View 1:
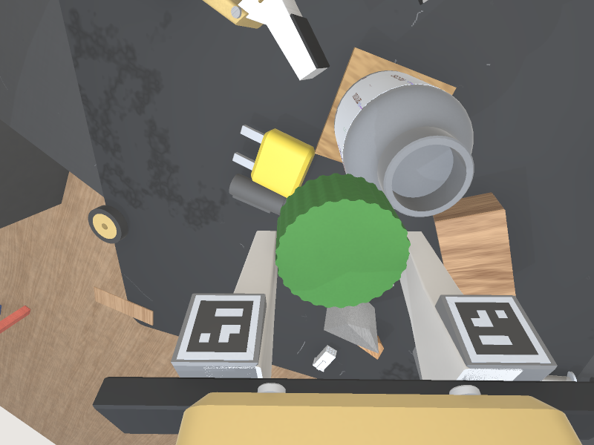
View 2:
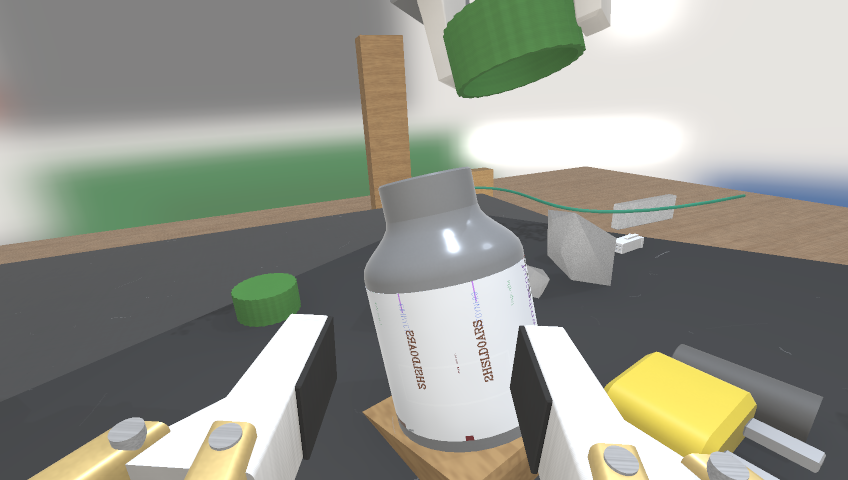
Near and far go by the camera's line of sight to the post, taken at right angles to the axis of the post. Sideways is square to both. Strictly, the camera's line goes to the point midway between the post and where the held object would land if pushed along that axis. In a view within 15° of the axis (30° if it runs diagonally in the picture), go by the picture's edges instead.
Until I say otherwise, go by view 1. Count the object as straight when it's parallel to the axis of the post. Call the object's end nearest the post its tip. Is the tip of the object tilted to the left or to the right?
The tip is tilted to the left.
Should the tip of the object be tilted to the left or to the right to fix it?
The tip should be tilted to the right.
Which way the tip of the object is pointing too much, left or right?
It points too much to the left.
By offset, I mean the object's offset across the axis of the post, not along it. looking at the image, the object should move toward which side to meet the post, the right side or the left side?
the right side
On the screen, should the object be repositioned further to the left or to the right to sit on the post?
It should be repositioned further to the right.
